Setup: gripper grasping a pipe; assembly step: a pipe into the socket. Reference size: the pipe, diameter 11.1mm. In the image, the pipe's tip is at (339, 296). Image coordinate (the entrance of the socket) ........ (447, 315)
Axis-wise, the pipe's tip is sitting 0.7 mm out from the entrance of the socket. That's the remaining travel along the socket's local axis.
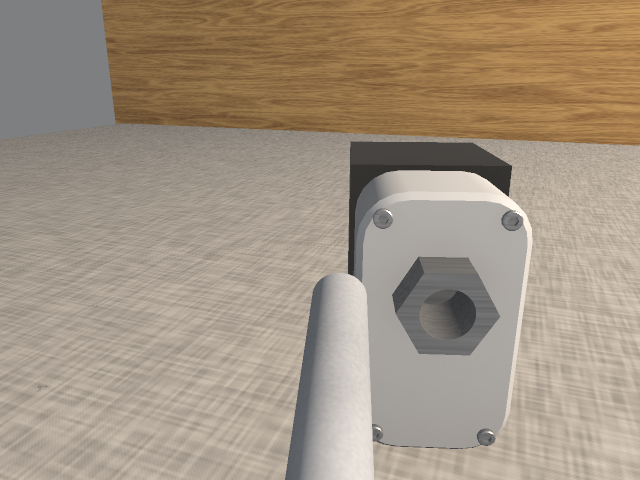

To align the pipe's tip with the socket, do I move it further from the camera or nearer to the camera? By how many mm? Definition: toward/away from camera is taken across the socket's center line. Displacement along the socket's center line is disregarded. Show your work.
Tip at (339, 296), socket at (447, 315)
Gap along the axis ≈ 0.7 mm
Pushed straight in, it lands at (339, 295)
Its miss has a component of 37.7 px nearer to the camera
Scale that way ≈ 4.43 px/mm
Offset = 37.7 / 4.43 = 8.5 mm
Answer: further, 8.5 mm

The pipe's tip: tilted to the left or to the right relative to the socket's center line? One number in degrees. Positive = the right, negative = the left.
2

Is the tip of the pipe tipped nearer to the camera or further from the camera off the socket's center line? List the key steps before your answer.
If it were straight, the pipe would be seen about 25° from end-on
It's seen about 31° from end-on
Its tail end leans 31 - 25 = 6° further from the camera, so its tip points nearer to the camera
Answer: nearer

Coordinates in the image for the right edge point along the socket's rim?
(476, 310)

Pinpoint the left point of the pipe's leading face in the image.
(313, 301)

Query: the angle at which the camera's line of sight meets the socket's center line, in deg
28°

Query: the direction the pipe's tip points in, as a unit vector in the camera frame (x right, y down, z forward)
[0.07, -0.41, 0.91]

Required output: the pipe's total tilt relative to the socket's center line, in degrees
6°
